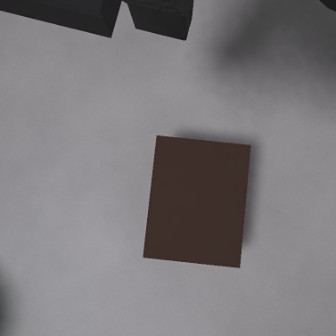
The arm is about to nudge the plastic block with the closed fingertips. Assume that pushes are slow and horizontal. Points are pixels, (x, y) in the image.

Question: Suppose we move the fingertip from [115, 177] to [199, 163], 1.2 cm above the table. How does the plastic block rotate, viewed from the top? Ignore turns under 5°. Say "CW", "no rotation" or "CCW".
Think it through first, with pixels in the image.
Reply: In the image, it goes mostly right.
The center of mass is at [195, 201].
The push's line passes above the center of mass.
Pushing right, above the center of mass, turns it clockwise.
Answer: CW
